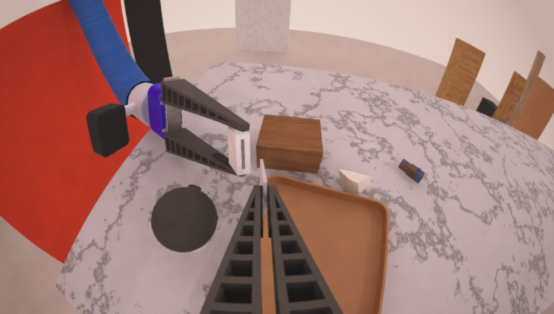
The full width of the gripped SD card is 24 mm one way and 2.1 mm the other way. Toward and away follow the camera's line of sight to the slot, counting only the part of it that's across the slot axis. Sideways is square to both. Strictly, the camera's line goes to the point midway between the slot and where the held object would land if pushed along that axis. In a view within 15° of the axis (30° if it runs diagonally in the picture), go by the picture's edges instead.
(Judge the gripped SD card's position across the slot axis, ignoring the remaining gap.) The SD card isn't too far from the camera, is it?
Yes, it is.
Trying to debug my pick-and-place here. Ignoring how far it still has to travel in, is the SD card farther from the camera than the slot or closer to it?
Farther
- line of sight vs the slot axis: 30 degrees
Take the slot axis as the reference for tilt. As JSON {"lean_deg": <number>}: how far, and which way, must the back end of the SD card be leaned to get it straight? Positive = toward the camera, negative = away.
{"lean_deg": -12}
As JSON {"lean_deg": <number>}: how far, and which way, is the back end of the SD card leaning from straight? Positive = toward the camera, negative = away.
{"lean_deg": 12}
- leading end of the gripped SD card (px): [261, 173]
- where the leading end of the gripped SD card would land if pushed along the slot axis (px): [255, 167]
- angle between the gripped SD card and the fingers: 4 degrees
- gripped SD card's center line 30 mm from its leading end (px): [265, 197]
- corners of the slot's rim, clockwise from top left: [241, 139], [244, 139], [245, 169], [242, 170]
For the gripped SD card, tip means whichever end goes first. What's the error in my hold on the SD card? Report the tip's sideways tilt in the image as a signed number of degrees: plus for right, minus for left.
16°
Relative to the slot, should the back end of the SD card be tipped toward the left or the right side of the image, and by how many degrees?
Toward the right side, 16 degrees
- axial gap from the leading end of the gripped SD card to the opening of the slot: 12 mm
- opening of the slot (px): [243, 155]
